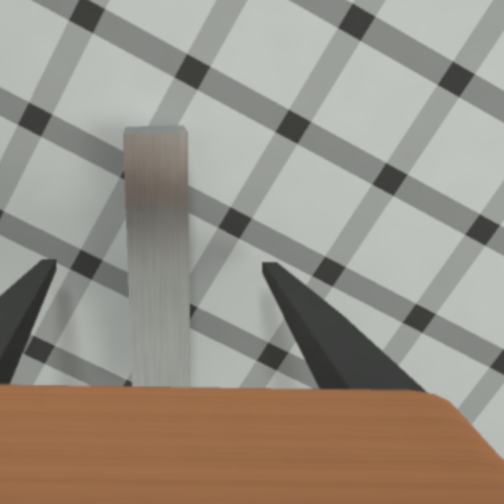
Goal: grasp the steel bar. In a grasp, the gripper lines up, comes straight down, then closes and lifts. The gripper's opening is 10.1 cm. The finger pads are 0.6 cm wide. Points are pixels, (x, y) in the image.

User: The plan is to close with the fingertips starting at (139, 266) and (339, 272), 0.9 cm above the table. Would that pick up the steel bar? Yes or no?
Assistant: No
